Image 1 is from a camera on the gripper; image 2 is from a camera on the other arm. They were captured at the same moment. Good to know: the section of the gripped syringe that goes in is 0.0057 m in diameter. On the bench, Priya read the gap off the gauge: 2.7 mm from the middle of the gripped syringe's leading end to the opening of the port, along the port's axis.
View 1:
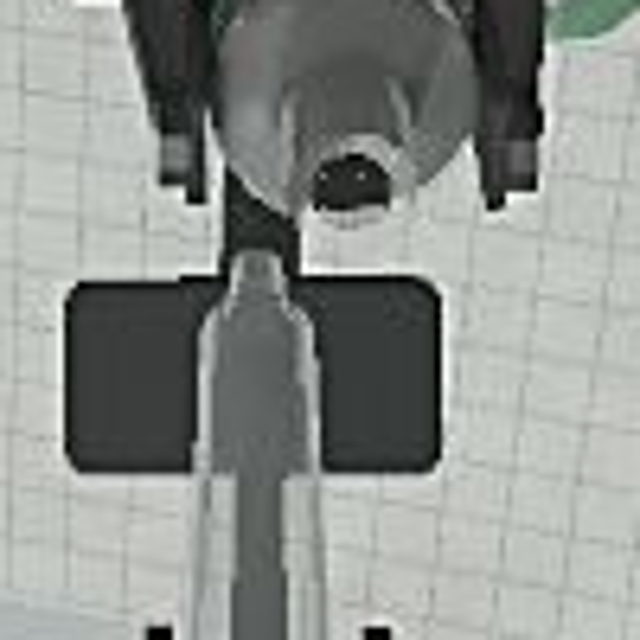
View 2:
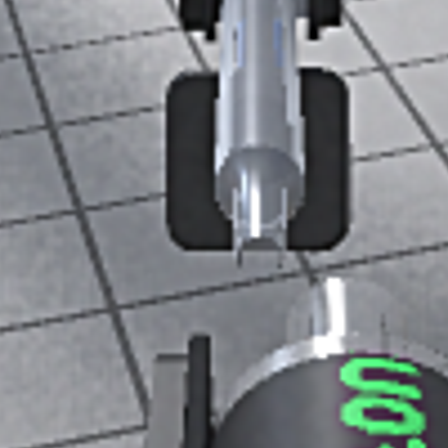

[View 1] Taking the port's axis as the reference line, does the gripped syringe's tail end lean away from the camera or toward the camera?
toward
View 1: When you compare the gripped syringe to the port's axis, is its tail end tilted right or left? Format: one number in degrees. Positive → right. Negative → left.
0
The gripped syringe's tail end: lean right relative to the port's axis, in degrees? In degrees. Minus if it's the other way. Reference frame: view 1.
0
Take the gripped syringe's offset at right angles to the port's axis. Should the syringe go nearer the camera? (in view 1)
Yes
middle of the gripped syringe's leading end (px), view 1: (257, 272)
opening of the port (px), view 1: (351, 192)
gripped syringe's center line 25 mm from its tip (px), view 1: (257, 378)
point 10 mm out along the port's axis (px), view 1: (356, 244)
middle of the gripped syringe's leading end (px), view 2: (260, 257)
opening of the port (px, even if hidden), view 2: (346, 329)
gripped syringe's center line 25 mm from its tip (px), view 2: (259, 158)
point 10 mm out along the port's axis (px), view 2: (343, 272)
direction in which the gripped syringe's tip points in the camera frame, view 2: [-0.01, 0.39, -0.92]
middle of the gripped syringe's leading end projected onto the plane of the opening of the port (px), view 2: (259, 272)
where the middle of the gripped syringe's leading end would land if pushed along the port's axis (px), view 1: (256, 258)
